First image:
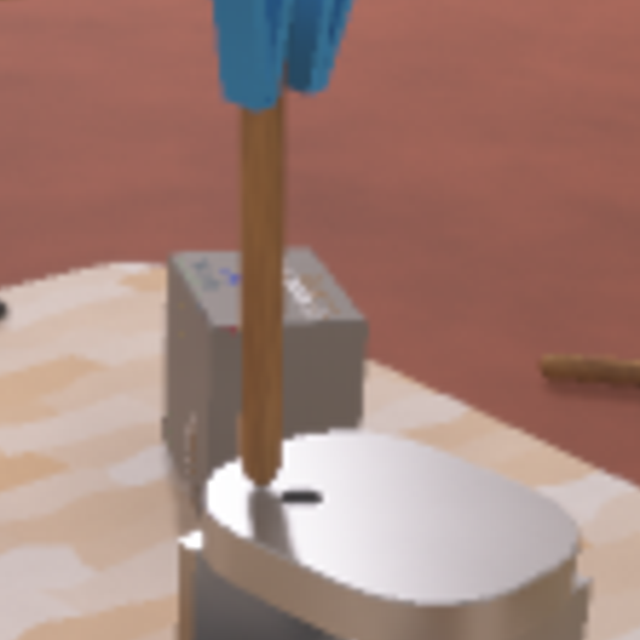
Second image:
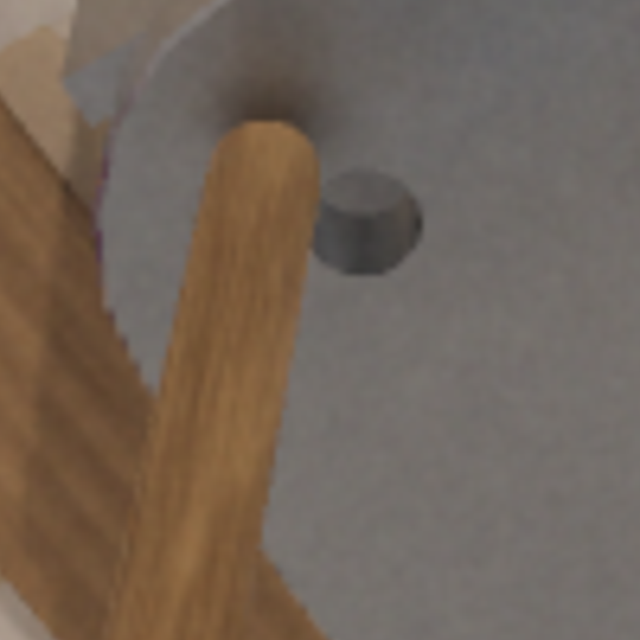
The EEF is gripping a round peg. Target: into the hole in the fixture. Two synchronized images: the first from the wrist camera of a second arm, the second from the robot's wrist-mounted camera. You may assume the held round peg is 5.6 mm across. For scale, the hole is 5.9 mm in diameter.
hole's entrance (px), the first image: (301, 496)
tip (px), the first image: (260, 482)
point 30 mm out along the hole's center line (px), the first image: (313, 292)
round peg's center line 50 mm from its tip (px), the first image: (262, 156)
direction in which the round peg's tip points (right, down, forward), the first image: [0.05, 0.79, 0.61]
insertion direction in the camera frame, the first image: [0.00, 0.88, 0.47]
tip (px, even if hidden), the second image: (269, 148)
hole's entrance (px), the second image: (362, 223)
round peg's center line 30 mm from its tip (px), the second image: (198, 513)
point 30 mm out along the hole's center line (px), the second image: (363, 512)
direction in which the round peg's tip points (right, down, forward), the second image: [0.14, -0.57, 0.81]
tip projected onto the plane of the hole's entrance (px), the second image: (270, 144)
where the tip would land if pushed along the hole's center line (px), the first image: (260, 485)
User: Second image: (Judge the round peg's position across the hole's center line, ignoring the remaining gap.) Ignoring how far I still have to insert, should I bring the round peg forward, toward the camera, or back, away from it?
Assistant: I should bring it back.
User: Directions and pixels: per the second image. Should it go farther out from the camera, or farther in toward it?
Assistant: Farther out from the camera, 4.2 mm.
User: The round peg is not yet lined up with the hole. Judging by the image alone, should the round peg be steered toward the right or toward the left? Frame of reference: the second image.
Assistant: Toward the right
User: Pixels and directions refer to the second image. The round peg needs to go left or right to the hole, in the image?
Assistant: Right
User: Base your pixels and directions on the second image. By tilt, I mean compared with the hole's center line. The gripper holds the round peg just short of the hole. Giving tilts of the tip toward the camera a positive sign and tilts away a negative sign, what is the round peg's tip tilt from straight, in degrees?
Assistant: +8°
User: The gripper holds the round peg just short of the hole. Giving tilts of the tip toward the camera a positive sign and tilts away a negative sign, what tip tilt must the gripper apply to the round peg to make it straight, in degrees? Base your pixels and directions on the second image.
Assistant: -8°
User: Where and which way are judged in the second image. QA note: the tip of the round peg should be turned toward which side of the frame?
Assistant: Left
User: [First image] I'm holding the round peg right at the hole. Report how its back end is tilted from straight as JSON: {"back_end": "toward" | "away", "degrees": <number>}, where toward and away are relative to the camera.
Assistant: {"back_end": "toward", "degrees": 9}
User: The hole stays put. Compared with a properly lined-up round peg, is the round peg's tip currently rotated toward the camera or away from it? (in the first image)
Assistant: The tip is rotated 9° away from the camera.
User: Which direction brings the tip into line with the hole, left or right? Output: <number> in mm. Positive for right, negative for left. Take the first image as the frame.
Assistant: 5.7
